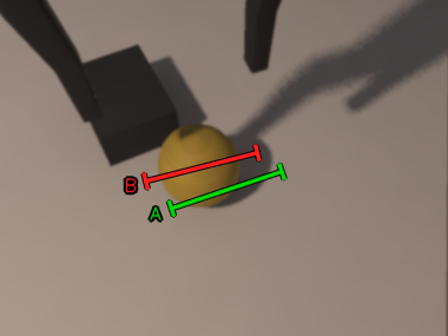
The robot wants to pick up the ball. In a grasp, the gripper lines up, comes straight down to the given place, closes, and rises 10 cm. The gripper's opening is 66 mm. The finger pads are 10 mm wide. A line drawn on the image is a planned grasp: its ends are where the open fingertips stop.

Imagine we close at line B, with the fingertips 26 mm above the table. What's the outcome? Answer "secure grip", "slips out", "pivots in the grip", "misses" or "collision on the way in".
secure grip
